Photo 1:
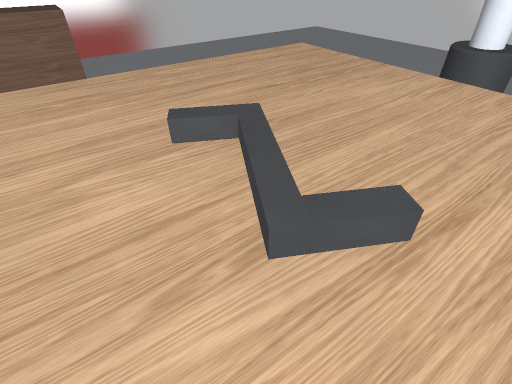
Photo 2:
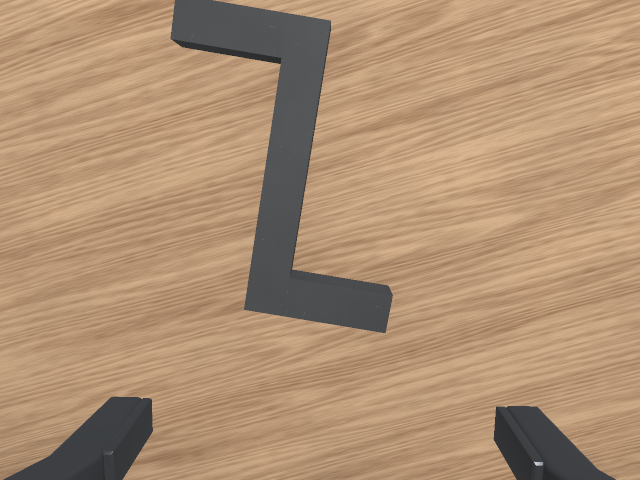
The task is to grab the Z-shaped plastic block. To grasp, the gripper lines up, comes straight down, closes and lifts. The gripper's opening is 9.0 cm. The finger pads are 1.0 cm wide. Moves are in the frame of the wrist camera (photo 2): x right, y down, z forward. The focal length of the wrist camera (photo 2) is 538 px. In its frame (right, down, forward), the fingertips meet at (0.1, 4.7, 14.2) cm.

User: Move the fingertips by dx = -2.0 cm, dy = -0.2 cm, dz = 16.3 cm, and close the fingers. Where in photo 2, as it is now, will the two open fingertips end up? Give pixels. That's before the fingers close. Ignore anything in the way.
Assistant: (207, 318) and (366, 321)

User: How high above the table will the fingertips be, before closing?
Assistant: 0.5 cm

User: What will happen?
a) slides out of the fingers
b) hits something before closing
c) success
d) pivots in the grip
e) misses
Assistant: b
